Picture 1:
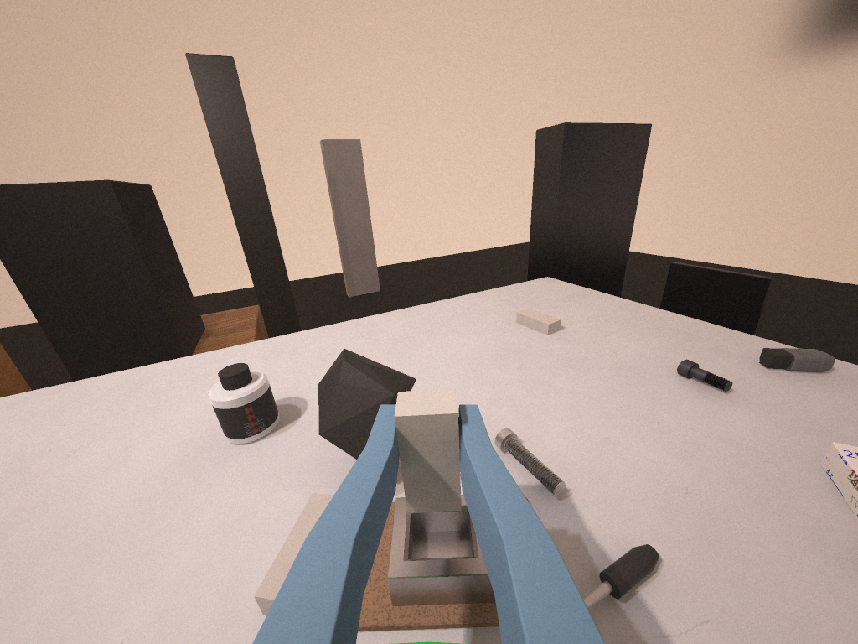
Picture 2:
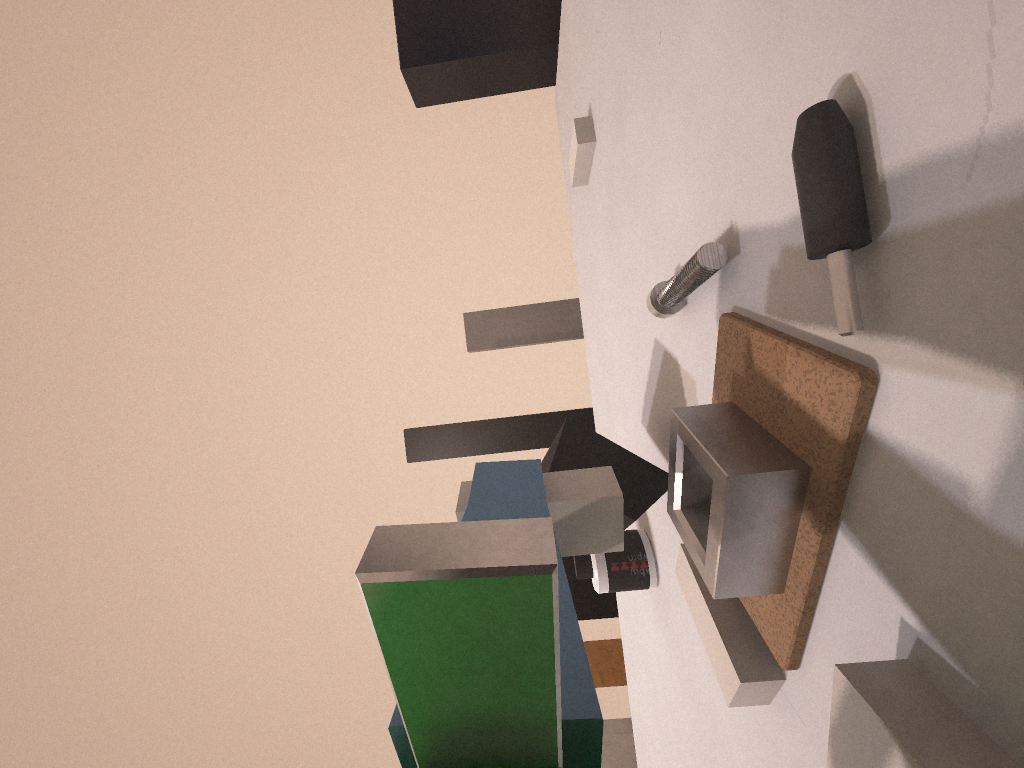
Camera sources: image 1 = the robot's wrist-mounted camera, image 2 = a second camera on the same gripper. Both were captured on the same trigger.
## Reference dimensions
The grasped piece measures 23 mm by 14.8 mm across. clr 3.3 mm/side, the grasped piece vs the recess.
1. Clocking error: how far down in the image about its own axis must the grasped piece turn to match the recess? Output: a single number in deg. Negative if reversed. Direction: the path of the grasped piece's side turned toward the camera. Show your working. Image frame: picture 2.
Across its tip, its midline runs from (616, 479) to (618, 533)
Matched to the recess, that would run from (616, 479) to (618, 533)
So it's rolled about 0°
Final answer: 0
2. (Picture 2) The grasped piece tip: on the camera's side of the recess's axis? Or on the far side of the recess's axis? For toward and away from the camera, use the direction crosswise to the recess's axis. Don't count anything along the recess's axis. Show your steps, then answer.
Picture 2: tip at (617, 507), recess at (690, 497)
Picture 1: tip at (434, 495), recess at (440, 531)
Let g be the gap along the axis, d the offset away from picture 2's camera, and s the offset downward in picture 2
s ≈ 0.9 mm
In picture 2 it looks 22.6 mm out along the axis: 0.94 g + 0.33 d = 22.6
In picture 1 it looks -1.5 mm across the axis (right is positive): -0.64 d - 0.77 s = -1.5
Solving: g = 23.6 mm, d = 1.3 mm
Final answer: far side
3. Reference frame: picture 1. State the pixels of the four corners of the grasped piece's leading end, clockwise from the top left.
(409, 482), (458, 480), (461, 510), (407, 512)
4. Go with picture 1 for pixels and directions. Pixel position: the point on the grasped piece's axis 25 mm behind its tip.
(430, 453)
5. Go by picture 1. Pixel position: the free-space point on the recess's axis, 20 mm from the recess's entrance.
(437, 501)
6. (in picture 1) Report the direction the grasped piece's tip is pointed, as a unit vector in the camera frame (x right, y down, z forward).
[0.06, 0.92, 0.40]
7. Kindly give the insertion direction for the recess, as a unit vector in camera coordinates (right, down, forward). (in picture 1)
[0.07, 0.92, 0.39]
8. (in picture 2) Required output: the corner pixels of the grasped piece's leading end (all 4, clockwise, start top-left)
(611, 465), (623, 495), (624, 551), (612, 518)
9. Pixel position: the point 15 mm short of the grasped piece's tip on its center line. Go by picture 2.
(572, 512)
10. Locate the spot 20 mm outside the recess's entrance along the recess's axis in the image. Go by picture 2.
(628, 503)
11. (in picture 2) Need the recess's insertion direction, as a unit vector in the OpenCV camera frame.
[0.99, -0.12, -0.06]
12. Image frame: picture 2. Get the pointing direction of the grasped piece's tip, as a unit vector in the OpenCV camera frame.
[0.99, -0.12, -0.05]
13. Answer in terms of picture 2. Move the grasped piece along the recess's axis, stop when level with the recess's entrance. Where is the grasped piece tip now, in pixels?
(689, 500)
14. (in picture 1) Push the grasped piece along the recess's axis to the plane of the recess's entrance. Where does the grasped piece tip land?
(437, 530)
